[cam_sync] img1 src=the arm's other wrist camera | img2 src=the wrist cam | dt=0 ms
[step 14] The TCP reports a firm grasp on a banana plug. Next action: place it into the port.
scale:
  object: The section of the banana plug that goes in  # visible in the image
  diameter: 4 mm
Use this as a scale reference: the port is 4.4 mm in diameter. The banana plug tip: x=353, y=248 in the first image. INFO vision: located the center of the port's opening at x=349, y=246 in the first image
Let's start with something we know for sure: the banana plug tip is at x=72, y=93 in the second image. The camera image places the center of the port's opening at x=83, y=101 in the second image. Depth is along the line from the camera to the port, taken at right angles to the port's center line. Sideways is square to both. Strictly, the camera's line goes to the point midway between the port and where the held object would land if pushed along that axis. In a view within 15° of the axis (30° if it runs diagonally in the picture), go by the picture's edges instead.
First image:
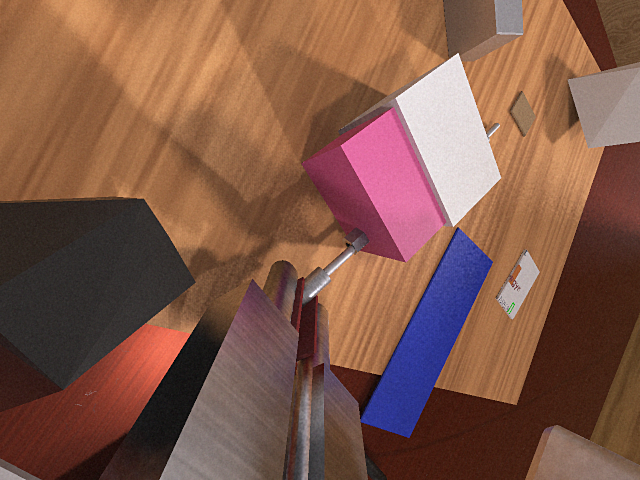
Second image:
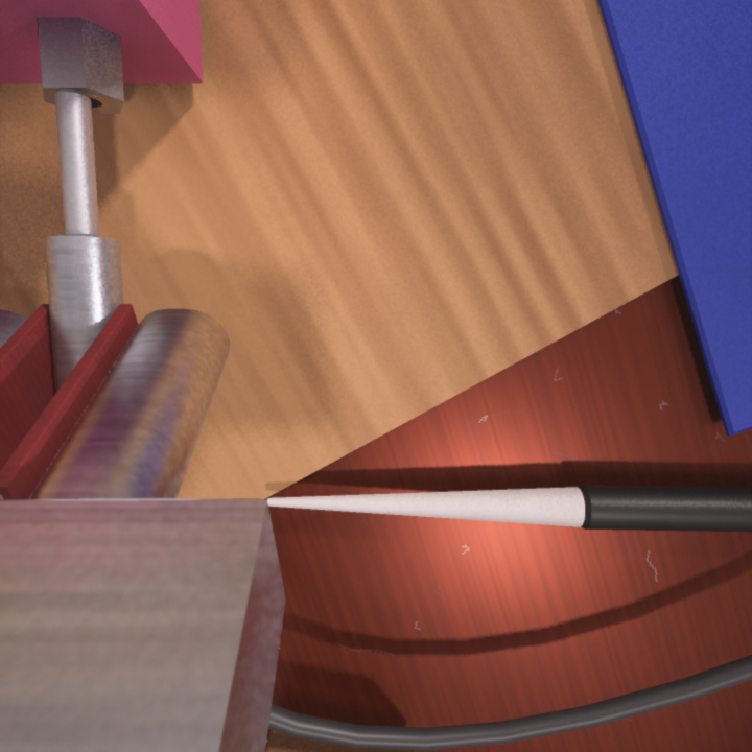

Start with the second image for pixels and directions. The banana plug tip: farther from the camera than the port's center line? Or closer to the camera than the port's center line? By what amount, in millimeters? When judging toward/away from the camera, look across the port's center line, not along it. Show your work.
The second image: tip at x=72, y=93, port at x=83, y=101
The first image: tip at x=353, y=248, port at x=349, y=246
Let g be the gap along the axis, d the offset away from the second image's camera, and s the offset to the right in the second image
s ≈ -1.2 mm
In the second image it looks -0.8 mm out along the axis: 0.95 g + 0.3 d = -0.8
In the first image it looks 1.7 mm across the axis (down is positive): -0.8 d + 0.6 s = 1.7
Solving: g = 0.1 mm, d = -3.0 mm
Answer: 3.0 mm closer
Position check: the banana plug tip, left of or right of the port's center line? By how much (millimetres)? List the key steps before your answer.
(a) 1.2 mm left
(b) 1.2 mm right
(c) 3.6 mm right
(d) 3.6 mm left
Tip at x=72, y=93, port at x=83, y=101
Gap along the axis ≈ 0.1 mm
Pushed straight in, it lands at x=72, y=91
Its miss has a component of 10.8 px left
Scale that way ≈ 8.96 px/mm
Offset = 10.8 / 8.96 = 1.2 mm
Answer: a
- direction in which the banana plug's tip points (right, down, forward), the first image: [0.74, -0.62, 0.27]
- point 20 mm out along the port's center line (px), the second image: x=94, y=256
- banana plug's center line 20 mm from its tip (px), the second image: x=84, y=255
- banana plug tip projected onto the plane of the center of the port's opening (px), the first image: x=353, y=247
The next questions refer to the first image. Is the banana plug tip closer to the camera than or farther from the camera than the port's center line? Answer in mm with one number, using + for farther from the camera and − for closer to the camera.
-2.8
